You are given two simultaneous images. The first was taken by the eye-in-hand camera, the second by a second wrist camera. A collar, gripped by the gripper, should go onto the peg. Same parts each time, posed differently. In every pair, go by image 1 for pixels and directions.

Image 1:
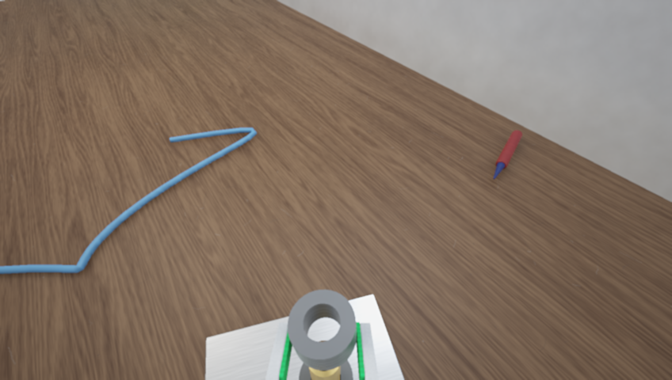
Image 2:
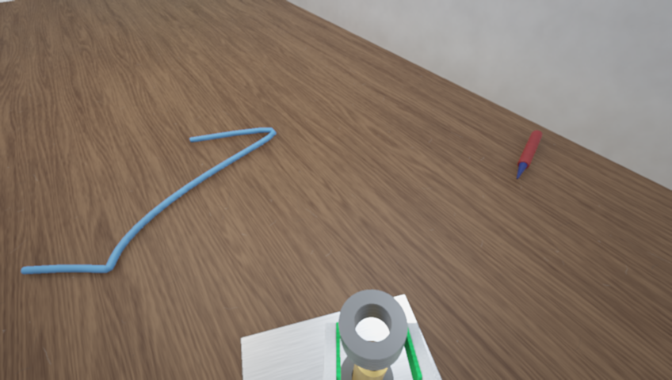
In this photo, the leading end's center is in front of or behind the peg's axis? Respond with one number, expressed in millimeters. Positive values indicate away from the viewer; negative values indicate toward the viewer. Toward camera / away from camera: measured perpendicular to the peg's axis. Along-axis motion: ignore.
10
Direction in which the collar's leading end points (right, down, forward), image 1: [0.07, 0.70, 0.71]

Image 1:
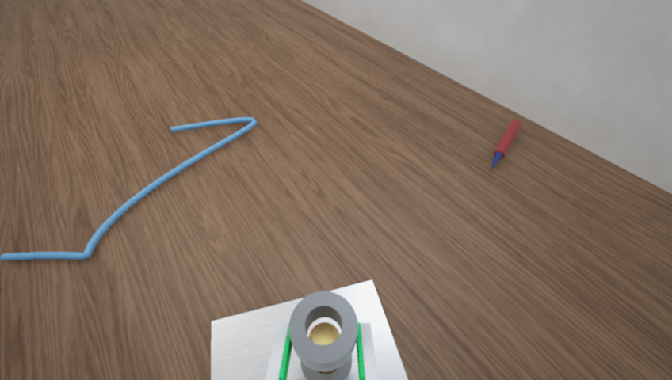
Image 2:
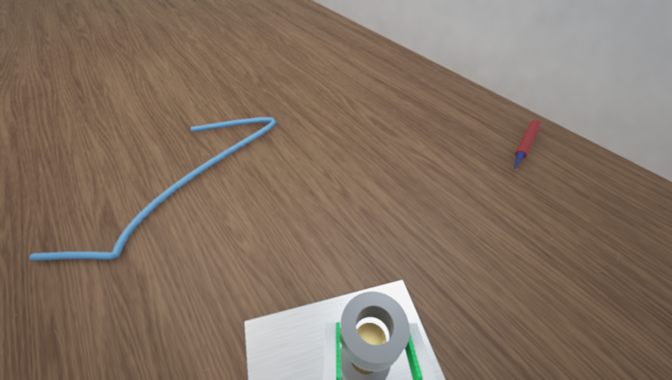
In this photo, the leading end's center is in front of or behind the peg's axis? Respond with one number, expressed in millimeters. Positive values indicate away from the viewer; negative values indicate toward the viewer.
0
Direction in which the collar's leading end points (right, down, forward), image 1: [-0.01, 0.66, 0.75]

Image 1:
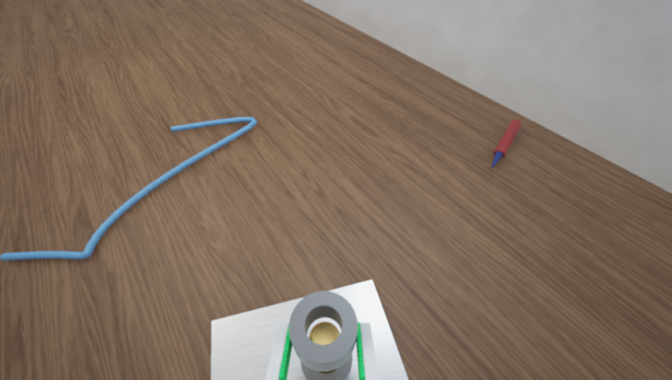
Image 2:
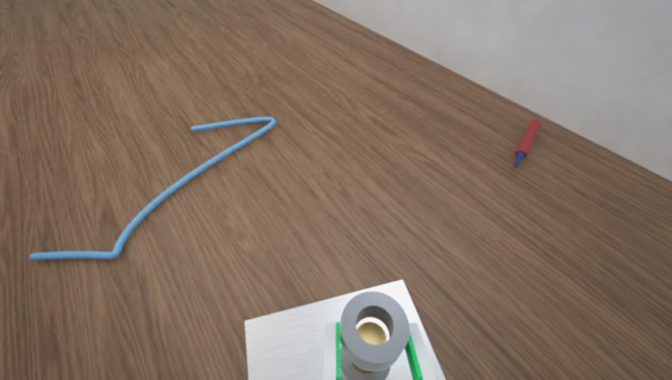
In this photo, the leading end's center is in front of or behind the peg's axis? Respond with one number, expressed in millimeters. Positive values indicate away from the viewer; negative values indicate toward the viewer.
0
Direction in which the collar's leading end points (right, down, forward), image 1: [0.00, 0.66, 0.75]

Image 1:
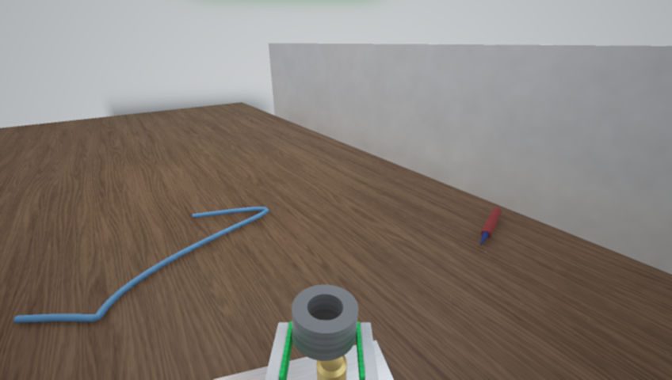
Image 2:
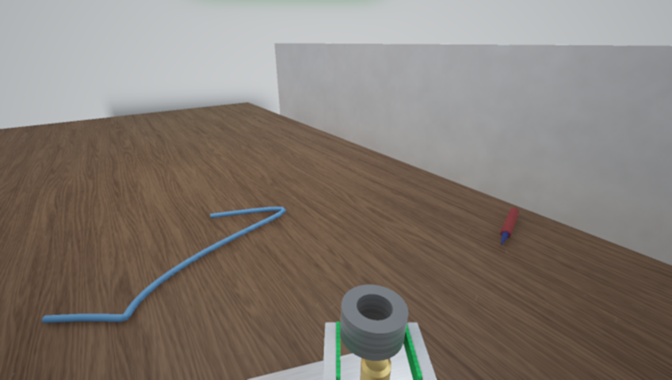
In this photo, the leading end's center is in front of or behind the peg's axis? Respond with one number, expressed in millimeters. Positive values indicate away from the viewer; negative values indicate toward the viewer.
0
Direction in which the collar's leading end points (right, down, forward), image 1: [-0.05, 0.93, 0.37]
